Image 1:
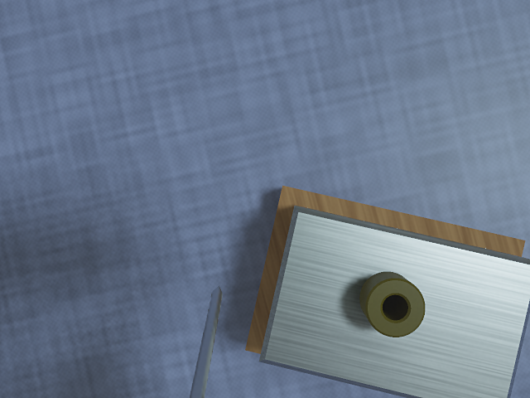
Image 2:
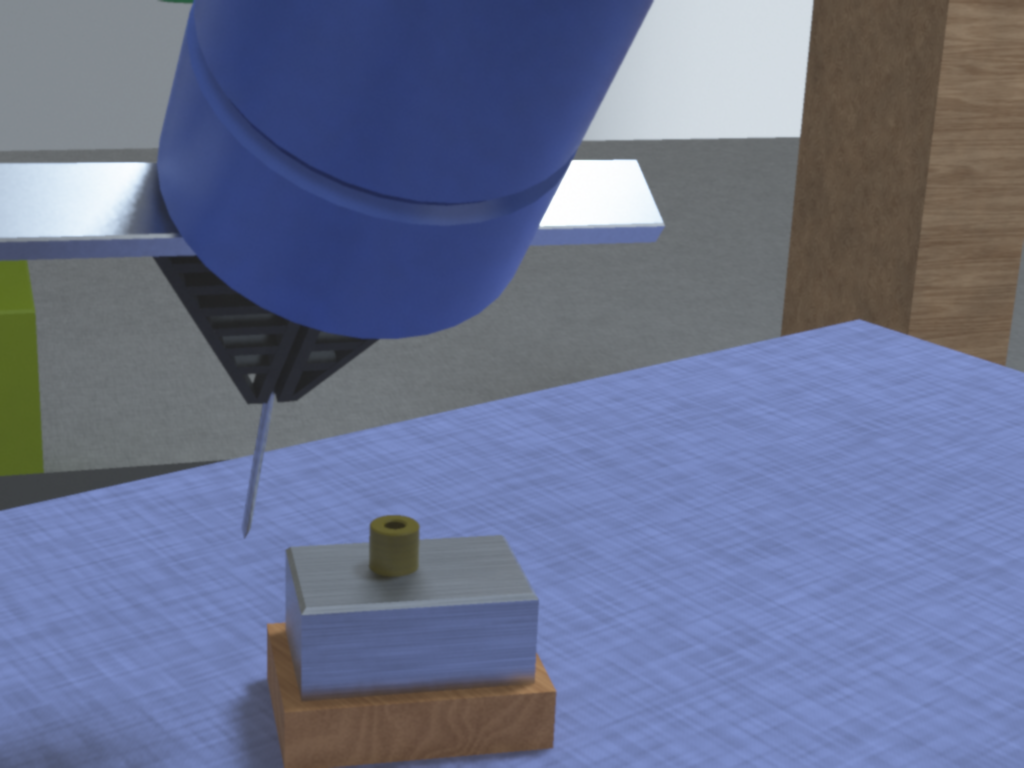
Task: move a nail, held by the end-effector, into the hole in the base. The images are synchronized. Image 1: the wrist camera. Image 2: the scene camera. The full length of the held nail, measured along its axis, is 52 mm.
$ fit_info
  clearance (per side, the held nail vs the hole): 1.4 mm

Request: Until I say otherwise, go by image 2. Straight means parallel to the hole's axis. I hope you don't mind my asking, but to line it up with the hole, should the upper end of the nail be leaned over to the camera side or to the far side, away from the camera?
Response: Far side
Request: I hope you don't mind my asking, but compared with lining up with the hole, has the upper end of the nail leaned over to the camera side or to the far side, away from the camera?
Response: Camera side
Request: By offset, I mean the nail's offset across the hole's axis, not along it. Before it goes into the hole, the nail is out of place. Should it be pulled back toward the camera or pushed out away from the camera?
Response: Pushed out
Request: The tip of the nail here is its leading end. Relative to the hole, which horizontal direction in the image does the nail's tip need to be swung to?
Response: Right
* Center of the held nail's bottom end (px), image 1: [218, 286]
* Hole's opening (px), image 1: [395, 308]
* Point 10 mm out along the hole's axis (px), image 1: [405, 318]
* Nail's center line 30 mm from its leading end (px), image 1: [200, 381]
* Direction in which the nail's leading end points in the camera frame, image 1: [0.02, -0.33, 0.94]
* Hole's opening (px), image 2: [394, 524]
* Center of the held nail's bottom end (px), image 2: [244, 538]
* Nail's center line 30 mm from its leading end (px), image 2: [261, 436]
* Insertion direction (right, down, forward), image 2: [-0.04, 0.95, 0.32]
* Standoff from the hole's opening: 0.2 mm
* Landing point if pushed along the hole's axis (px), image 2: [244, 539]
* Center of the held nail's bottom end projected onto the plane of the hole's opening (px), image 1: [218, 286]
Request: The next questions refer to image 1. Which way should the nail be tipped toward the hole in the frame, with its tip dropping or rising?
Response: dropping
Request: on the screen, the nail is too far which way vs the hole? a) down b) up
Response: b
